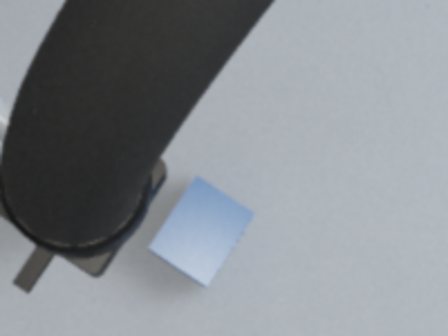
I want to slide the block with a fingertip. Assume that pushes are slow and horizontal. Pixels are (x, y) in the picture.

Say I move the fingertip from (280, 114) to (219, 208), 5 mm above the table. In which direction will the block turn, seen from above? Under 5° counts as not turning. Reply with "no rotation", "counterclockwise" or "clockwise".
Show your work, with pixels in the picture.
In the picture, it goes mostly down.
The center of mass is at (201, 232).
The push's line passes through the center of mass.
Pushing down, through the center of mass, slides it with almost no turn.
Answer: no rotation
